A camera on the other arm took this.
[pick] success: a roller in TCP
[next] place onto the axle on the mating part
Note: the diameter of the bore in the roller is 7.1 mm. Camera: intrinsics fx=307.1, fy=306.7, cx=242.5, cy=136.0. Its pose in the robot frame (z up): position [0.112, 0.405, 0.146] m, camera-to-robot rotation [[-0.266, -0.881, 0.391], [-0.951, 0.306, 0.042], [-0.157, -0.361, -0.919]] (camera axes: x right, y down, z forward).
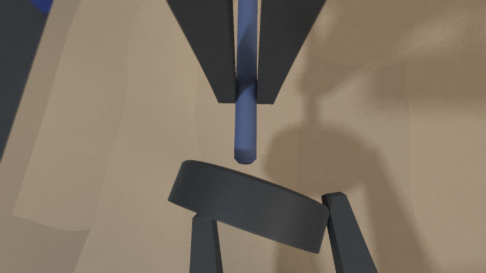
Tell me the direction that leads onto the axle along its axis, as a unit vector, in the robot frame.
[0.95, -0.30, 0.10]
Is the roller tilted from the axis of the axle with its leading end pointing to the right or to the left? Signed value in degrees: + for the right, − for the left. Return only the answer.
+18
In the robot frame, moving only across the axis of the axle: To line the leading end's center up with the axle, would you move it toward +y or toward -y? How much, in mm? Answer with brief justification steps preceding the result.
Move to the right ≈ -2.9 mm, along [-0.29, -0.95, -0.14]
Move away from the viewer ≈ 0.2 mm, along [0.14, 0.10, -0.99]
y: -2.9 × -0.95 + 0.2 × 0.1 = 2.8 mm
=> +y, 2.8 mm
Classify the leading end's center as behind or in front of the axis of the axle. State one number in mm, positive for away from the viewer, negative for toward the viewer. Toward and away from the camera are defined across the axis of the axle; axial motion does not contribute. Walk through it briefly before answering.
Leading end at (254, 185), axle at (245, 163)
Gap along the axis ≈ 6.7 mm
Pushed straight on, it lands at (254, 163)
Its miss has a component of 0.1 px toward the viewer
Scale that way ≈ 0.6 px/mm
Offset = 0.1 / 0.6 = 0.2 mm
=> -0.2
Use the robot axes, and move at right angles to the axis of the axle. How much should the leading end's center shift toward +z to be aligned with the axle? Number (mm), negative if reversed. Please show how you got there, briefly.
Move to the right ≈ -2.9 mm, along [-0.29, -0.95, -0.14]
Move away from the viewer ≈ 0.2 mm, along [0.14, 0.10, -0.99]
z: -2.9 × -0.14 + 0.2 × -0.99 = 0.2 mm
=> +0.2
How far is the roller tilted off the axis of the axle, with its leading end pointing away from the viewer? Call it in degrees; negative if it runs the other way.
-1
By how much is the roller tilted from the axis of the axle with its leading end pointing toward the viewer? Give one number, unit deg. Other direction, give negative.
+1
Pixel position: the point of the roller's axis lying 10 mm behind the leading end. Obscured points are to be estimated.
(243, 218)
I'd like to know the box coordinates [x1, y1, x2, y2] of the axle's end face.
[238, 162, 251, 164]
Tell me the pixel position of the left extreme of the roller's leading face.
(185, 162)
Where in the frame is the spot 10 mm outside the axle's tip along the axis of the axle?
(244, 197)
